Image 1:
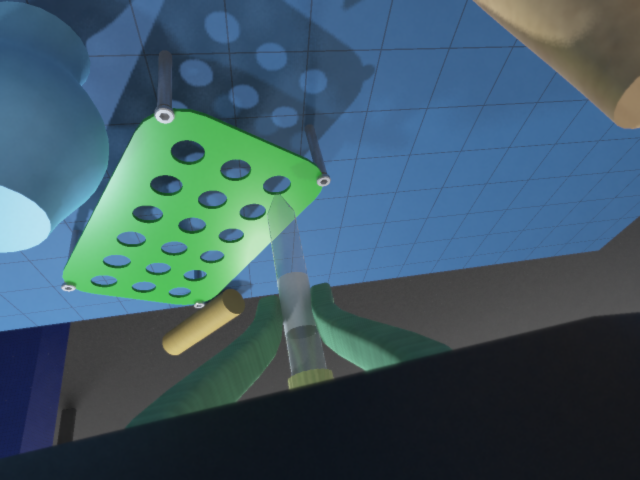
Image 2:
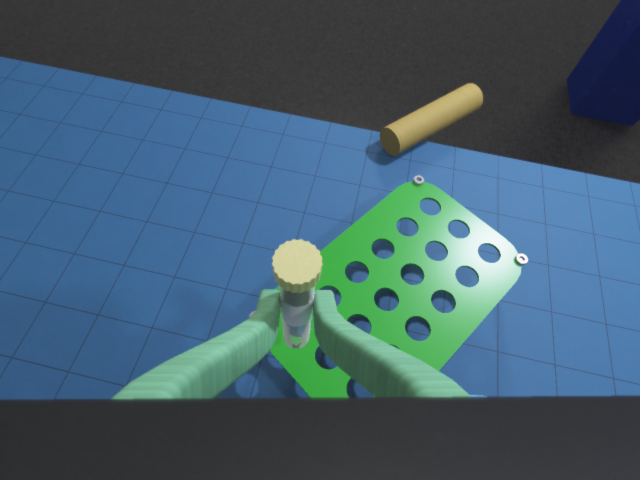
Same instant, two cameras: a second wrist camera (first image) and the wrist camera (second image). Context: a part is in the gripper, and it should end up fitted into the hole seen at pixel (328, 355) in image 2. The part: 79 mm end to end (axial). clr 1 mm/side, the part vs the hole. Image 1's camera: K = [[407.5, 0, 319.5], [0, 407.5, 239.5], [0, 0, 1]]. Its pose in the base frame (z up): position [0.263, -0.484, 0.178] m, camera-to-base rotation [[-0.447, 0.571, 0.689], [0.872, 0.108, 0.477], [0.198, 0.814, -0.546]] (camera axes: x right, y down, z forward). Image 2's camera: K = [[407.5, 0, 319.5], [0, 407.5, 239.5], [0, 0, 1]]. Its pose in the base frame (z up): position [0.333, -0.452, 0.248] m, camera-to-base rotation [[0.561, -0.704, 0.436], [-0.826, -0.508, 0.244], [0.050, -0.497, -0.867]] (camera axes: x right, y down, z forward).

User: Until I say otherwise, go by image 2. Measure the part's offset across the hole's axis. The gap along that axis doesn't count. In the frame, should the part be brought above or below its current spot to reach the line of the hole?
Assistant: Below
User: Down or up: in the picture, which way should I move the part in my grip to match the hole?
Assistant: down
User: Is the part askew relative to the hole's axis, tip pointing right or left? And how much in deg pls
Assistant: left, 0.2°
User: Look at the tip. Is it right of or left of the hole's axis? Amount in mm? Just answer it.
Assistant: left, 15 mm
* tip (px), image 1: [277, 195]
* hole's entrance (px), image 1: [235, 170]
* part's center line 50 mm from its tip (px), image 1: [297, 308]
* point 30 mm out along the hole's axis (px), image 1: [242, 227]
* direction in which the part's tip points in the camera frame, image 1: [-0.19, -0.82, 0.55]
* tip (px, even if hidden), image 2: [296, 342]
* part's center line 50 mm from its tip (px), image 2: [296, 300]
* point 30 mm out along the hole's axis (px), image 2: [333, 337]
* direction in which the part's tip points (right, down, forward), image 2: [-0.05, 0.50, 0.87]
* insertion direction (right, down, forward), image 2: [-0.05, 0.50, 0.87]
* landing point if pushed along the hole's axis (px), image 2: [296, 352]
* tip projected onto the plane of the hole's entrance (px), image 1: [271, 164]
